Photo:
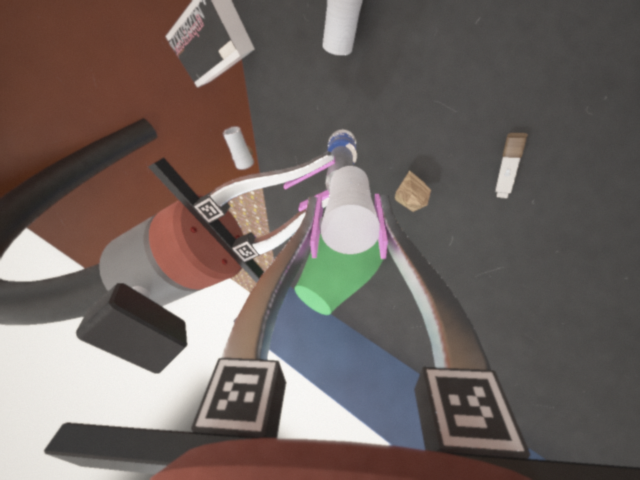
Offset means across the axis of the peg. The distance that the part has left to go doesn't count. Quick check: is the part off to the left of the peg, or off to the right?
It's off to the right.
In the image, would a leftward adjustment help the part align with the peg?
Yes
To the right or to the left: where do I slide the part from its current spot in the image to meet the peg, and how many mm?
To the left, 5.8 mm
